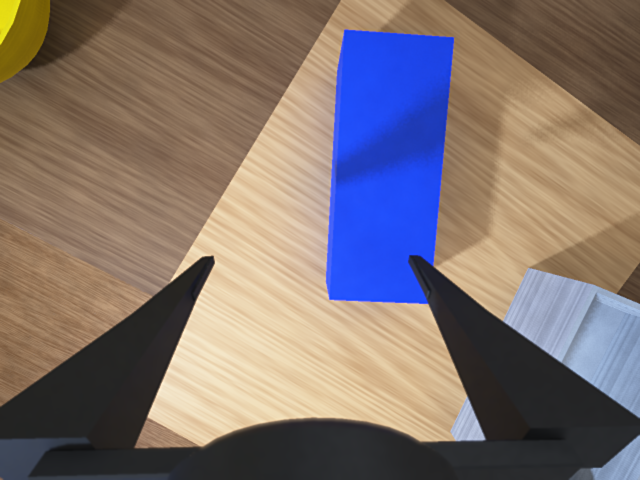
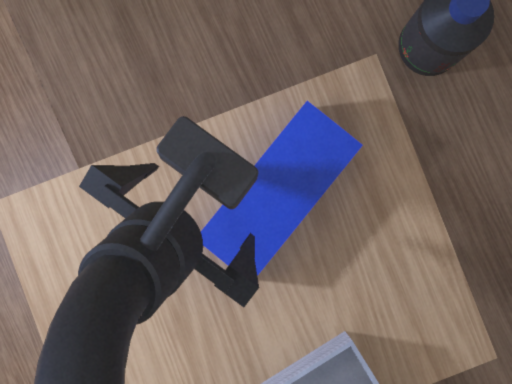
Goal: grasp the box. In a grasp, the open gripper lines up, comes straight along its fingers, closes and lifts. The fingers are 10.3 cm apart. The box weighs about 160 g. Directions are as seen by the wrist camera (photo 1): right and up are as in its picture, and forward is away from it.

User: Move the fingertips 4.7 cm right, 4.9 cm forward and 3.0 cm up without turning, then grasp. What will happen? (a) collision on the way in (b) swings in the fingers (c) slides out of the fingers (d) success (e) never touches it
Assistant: d

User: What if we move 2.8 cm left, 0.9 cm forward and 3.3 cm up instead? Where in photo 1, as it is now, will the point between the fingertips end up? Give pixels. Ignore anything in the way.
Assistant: (262, 199)

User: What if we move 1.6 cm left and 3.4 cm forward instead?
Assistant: (288, 255)

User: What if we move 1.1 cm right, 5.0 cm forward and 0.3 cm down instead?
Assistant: (329, 257)

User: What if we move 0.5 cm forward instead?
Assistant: (312, 258)
